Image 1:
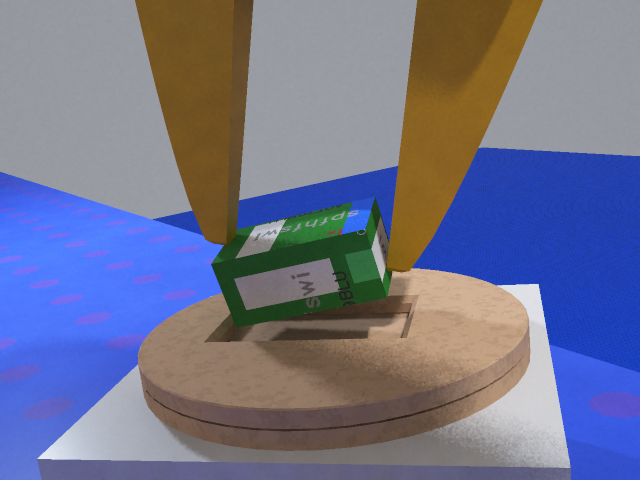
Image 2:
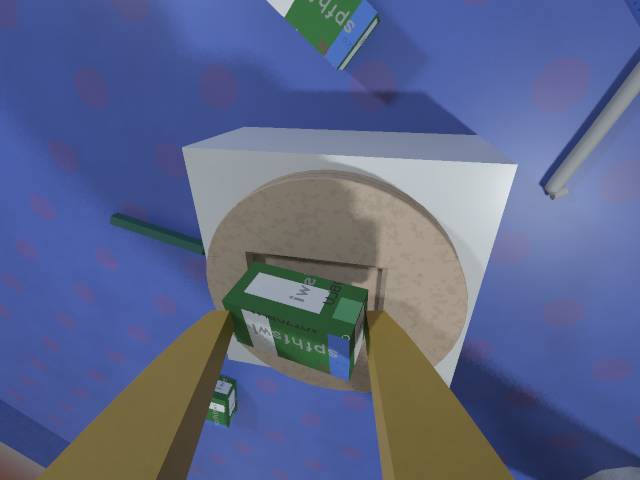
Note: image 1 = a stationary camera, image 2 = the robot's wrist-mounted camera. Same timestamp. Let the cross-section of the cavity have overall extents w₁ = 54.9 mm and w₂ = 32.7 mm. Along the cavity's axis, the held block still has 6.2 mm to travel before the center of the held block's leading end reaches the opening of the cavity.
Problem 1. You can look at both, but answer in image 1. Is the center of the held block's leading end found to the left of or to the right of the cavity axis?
Right
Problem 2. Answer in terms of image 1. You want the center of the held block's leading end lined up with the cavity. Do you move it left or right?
Left
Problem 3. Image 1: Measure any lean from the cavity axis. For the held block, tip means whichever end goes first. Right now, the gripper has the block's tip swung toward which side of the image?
Right
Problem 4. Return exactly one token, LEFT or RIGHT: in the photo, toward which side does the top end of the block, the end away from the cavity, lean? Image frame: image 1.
LEFT
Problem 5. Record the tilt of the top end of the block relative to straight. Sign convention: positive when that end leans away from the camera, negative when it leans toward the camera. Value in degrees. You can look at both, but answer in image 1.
-7°
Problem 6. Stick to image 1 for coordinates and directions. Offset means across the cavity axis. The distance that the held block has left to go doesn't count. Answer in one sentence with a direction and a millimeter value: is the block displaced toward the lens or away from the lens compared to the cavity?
It is displaced 4 mm away from the lens.
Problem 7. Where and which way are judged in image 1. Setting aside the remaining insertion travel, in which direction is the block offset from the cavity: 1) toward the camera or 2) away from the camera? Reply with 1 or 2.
2
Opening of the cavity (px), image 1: (315, 317)
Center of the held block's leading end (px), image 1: (317, 293)
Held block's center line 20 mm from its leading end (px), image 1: (296, 235)
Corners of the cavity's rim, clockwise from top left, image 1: (245, 302), (412, 296), (400, 335), (212, 339)
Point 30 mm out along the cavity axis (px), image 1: (304, 221)
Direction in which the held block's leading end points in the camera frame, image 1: [0.31, 0.88, 0.35]
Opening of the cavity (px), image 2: (314, 295)
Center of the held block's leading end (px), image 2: (310, 296)
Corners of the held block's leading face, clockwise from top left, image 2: (255, 261), (368, 289), (366, 331), (265, 301)
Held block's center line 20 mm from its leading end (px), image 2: (287, 336)
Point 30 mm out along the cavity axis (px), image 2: (293, 350)
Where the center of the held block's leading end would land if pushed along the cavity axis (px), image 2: (314, 287)
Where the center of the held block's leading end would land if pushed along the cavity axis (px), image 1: (319, 312)
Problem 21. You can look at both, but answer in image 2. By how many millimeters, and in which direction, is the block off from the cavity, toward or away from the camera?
4 mm toward the camera
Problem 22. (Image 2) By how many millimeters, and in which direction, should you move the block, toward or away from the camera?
4 mm away from the camera
